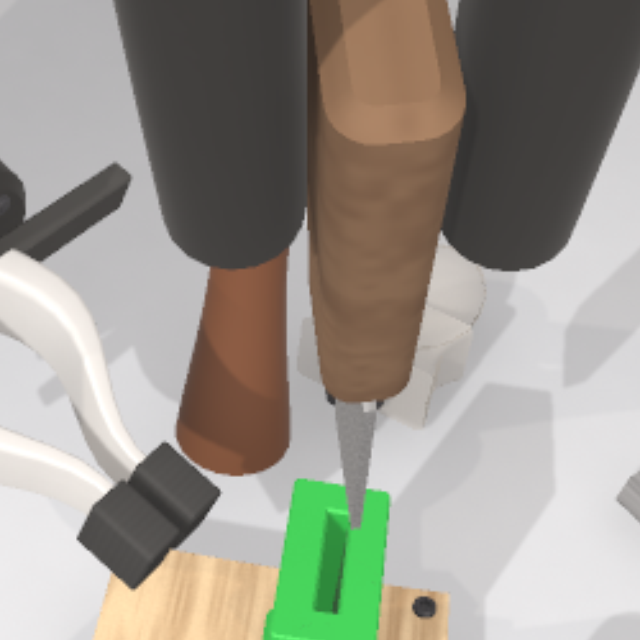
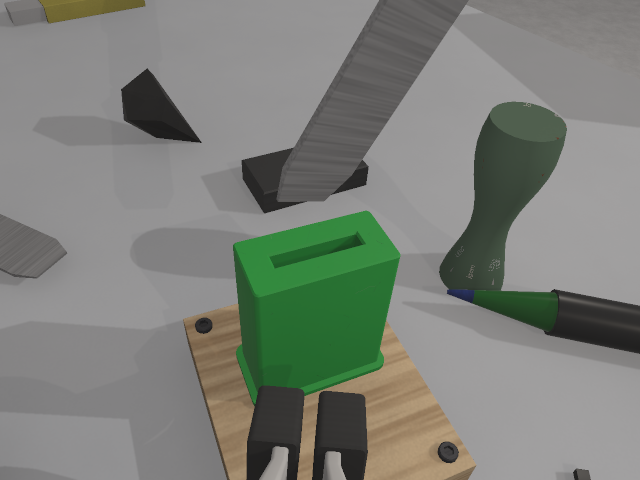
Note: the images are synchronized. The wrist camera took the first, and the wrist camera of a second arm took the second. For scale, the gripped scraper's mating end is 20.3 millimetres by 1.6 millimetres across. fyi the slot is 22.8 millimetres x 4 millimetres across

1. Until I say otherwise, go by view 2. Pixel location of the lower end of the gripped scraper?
(301, 200)
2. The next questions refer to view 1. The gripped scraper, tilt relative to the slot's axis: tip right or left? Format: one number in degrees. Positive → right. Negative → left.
1
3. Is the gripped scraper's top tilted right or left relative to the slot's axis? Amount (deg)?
left, 1°
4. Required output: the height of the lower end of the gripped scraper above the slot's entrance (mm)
16.4 mm
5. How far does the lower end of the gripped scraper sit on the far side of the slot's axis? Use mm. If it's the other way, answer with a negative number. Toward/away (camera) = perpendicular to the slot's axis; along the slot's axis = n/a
4.4
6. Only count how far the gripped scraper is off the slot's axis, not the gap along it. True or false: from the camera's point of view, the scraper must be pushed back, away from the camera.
False
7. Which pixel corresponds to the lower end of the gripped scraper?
(346, 481)
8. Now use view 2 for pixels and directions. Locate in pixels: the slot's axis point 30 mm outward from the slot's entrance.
(323, 143)
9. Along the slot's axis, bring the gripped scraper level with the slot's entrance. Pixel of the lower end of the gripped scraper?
(299, 253)
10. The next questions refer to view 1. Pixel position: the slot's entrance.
(333, 559)
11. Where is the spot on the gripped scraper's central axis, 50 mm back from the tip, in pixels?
(353, 391)
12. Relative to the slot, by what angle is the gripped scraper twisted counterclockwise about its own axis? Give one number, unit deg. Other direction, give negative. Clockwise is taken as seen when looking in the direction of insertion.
15
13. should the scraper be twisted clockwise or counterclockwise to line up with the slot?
clockwise
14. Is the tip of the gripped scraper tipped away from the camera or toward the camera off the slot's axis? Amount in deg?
away, 28°
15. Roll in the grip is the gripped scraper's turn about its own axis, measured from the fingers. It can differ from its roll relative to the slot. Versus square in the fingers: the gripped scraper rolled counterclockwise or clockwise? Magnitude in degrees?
counterclockwise, 7°
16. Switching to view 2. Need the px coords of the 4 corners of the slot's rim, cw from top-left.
(269, 255), (356, 232), (363, 243), (274, 266)
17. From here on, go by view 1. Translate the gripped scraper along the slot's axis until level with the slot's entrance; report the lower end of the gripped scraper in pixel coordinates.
(335, 540)
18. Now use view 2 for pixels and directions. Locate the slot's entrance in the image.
(316, 249)
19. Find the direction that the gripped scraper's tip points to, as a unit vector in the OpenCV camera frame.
[-0.49, 0.72, 0.50]
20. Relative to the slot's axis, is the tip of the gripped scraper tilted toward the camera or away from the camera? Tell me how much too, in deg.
toward, 10°
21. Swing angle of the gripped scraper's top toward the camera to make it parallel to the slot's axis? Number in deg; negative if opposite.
10
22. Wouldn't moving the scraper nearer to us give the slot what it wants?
No
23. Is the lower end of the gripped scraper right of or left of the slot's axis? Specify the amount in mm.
left, 4.1 mm
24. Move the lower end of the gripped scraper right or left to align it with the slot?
right
